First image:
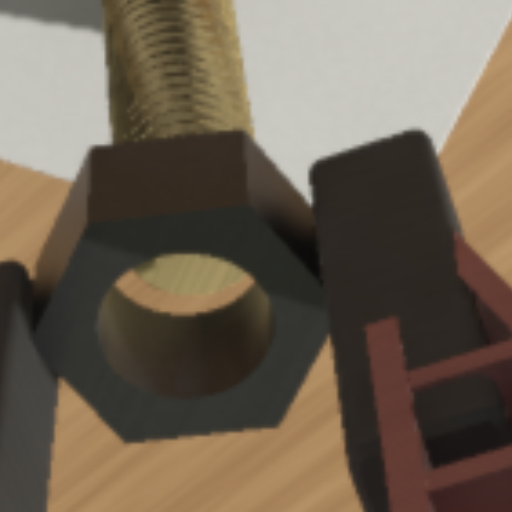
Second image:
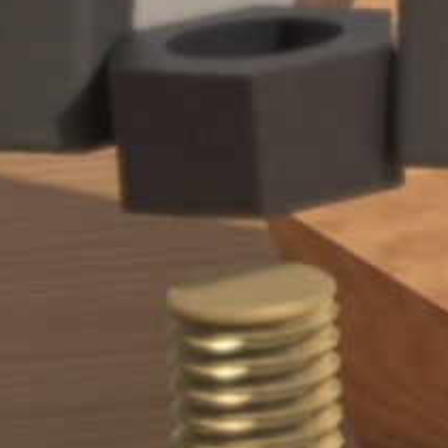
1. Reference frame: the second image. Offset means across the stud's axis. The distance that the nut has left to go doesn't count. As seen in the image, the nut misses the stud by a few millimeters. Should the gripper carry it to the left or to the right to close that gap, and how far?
To the left, 1 mm

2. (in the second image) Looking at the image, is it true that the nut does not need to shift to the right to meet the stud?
Yes

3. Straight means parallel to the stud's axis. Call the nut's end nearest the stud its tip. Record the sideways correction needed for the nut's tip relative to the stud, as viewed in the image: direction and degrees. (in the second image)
Left, 2°

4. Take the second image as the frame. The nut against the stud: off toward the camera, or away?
away
